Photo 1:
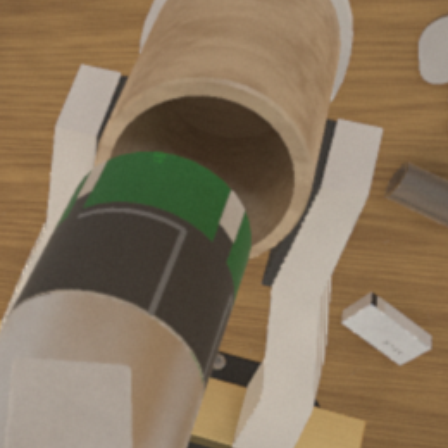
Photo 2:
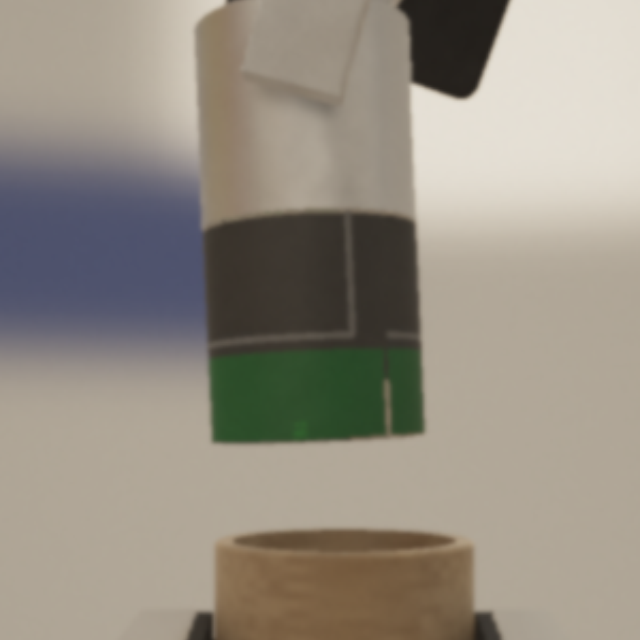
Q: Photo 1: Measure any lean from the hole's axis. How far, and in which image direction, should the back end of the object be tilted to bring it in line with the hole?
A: 2° to the right
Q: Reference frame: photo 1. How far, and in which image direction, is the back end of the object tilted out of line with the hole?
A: 2° to the left
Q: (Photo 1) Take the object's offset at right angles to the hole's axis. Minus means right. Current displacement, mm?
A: 3.1 mm
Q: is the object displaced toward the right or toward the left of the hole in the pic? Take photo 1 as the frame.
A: toward the left
